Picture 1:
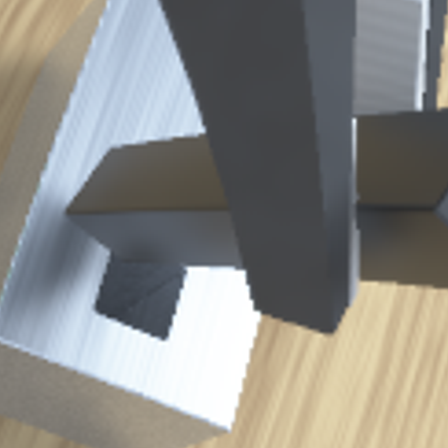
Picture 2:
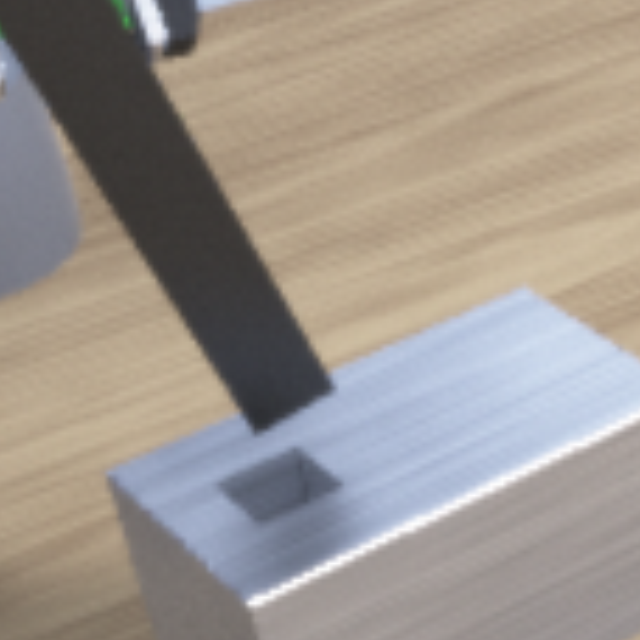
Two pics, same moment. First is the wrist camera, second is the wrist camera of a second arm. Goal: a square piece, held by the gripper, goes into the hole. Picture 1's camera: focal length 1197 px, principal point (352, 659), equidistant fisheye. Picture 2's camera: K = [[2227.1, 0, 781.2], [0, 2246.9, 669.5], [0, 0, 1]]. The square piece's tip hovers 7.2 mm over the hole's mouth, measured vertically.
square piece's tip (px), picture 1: (117, 204)
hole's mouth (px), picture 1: (141, 289)
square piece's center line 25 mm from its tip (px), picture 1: (199, 201)
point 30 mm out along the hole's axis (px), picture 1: (241, 224)
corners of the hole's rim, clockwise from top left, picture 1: (115, 236), (188, 268), (167, 342), (92, 311)
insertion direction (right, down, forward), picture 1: [-0.56, 0.01, 0.83]
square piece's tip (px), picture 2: (281, 386)
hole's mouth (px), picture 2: (279, 485)
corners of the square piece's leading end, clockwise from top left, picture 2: (225, 382), (305, 337), (338, 391), (256, 437)
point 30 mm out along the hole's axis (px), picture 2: (226, 275)
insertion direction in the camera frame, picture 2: [0.06, 0.77, 0.63]
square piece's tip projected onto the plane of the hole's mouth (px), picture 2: (292, 433)
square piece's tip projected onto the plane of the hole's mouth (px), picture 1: (98, 221)
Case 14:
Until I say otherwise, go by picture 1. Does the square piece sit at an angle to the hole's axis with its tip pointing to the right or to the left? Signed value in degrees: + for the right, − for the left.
-2
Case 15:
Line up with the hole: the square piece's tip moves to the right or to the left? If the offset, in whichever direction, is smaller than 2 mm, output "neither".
right
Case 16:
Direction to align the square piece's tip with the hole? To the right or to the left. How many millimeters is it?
7.2 mm right
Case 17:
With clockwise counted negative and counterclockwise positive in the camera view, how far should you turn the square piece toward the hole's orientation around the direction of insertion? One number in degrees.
+12°
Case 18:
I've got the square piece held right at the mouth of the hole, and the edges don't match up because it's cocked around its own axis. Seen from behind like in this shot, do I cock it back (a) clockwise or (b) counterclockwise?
b
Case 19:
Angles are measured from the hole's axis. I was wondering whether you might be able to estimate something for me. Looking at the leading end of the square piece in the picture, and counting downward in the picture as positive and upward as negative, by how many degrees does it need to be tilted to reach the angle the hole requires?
+18°
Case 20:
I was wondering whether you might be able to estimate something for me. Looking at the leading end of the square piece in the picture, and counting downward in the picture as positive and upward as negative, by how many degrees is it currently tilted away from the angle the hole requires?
-18°
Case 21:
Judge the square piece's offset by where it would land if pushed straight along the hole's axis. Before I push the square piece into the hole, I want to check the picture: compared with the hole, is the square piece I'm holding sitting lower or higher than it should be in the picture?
higher
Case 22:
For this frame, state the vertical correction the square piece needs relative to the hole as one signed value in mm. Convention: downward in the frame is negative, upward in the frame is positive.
-9.3 mm
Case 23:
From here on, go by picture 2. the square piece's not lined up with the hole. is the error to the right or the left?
to the right
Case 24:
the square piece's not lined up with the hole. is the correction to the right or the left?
to the left
